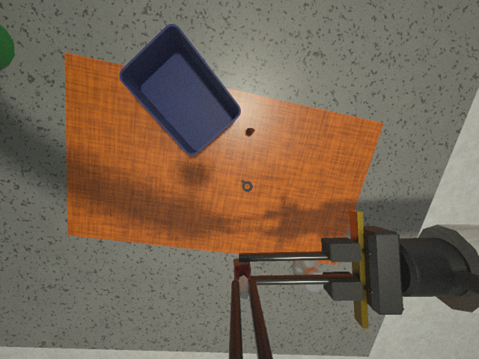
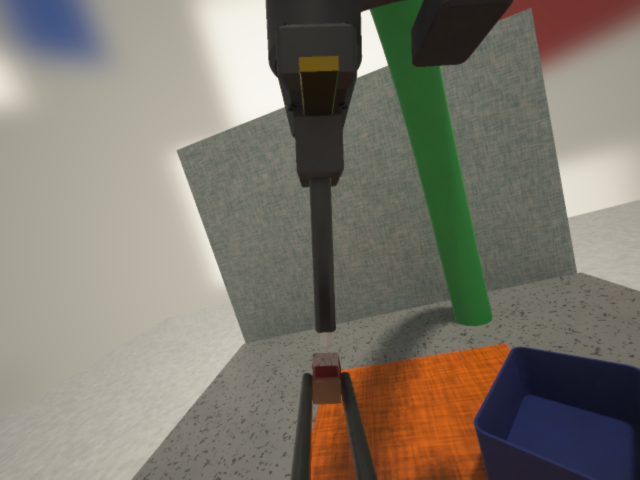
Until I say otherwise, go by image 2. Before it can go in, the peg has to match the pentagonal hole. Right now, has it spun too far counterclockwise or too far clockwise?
counterclockwise
